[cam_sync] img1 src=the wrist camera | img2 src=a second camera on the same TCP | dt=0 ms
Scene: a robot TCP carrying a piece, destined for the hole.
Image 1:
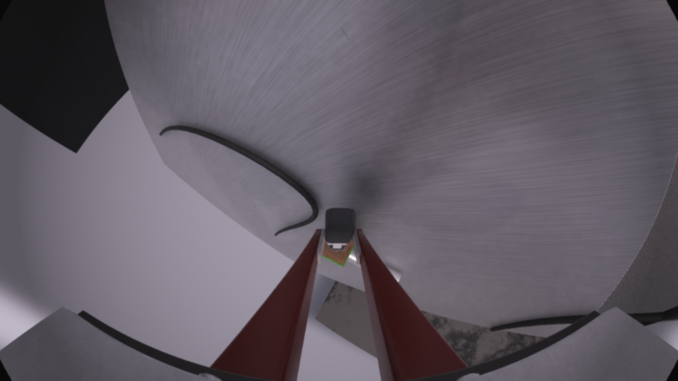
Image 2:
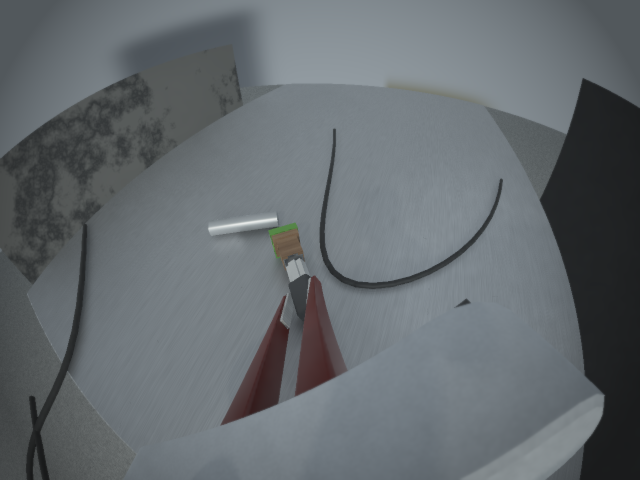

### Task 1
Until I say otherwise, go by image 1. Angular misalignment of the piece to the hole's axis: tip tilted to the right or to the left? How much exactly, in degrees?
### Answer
3° left
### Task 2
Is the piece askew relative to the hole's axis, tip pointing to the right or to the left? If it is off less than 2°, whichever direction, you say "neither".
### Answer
left
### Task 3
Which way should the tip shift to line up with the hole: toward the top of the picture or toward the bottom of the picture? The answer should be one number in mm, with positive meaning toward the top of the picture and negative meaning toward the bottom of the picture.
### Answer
0
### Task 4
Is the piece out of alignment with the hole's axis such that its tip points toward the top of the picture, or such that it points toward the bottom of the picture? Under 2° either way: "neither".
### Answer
neither
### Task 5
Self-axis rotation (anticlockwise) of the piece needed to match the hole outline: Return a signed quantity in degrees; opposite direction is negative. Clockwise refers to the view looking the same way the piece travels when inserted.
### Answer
-28
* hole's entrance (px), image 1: [337, 241]
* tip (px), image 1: [336, 240]
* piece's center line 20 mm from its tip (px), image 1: [338, 230]
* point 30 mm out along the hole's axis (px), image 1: [336, 227]
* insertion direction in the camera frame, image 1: [0.00, 0.46, 0.89]
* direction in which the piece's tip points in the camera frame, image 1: [-0.05, 0.45, 0.89]
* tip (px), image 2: [295, 264]
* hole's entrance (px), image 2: [293, 260]
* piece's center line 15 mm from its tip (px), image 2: [301, 282]
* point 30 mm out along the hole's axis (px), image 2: [308, 295]
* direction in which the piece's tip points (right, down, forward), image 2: [-0.30, -0.68, 0.67]
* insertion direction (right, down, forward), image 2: [-0.35, -0.65, 0.67]
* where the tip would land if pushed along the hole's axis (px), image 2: [293, 260]
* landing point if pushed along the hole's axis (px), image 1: [337, 241]
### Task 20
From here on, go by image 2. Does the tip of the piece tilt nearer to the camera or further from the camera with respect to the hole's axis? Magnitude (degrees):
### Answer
1° nearer
